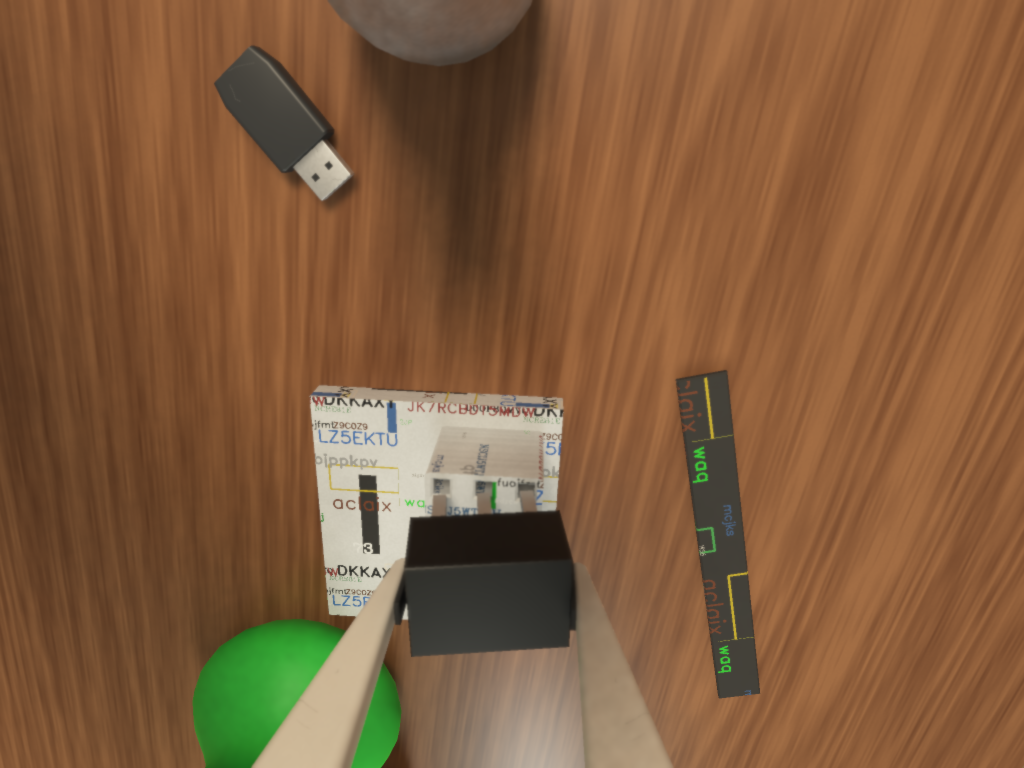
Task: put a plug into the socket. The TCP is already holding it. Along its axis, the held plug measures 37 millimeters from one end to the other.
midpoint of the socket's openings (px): x=483, y=508
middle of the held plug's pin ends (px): x=483, y=516
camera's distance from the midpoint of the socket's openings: 18.5 cm
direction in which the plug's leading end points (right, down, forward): [-0.08, -0.37, 0.93]
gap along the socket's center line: 4.0 mm
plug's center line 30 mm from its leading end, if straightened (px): x=472, y=588
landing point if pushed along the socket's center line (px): x=485, y=508
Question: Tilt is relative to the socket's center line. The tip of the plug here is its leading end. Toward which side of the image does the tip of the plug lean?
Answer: Left
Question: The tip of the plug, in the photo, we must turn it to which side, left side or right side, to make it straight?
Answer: right
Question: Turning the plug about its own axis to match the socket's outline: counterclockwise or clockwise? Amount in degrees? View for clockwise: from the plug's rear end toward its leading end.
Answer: clockwise, 2°
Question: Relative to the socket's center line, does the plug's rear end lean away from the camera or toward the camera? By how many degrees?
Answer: toward, 1°
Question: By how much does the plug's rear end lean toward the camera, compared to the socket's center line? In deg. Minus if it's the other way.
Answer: 1
